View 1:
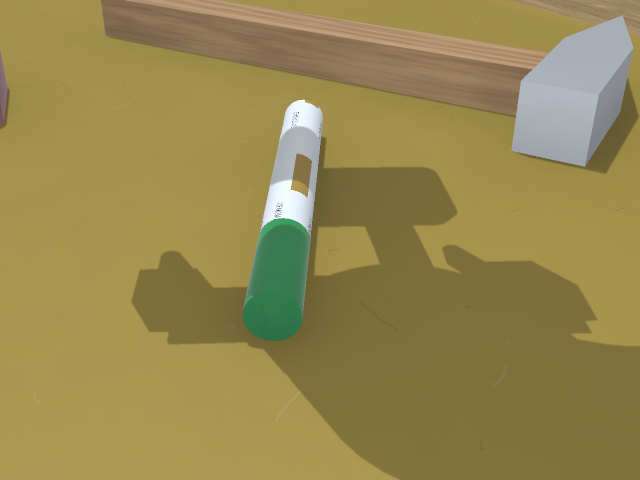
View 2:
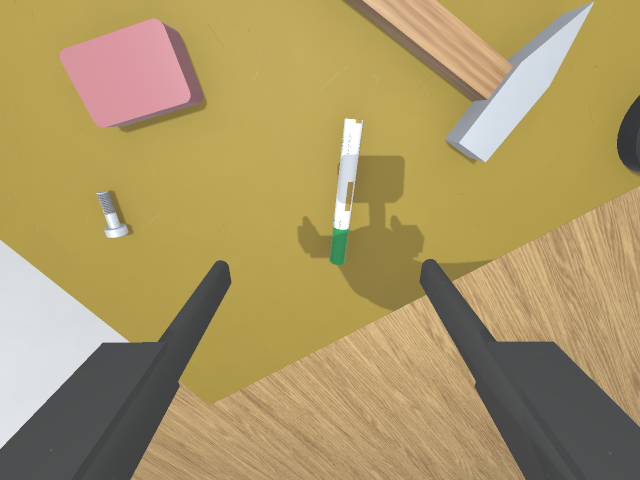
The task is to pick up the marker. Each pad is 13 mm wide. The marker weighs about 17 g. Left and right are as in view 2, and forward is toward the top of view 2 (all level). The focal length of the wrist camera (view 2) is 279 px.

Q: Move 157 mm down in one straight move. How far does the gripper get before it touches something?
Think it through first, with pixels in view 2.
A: Path of the gripper's tip: (324, 272) to (324, 184)
Height above the table: 172 mm to 15 mm
Nothing is in the way.
Answer: All the way
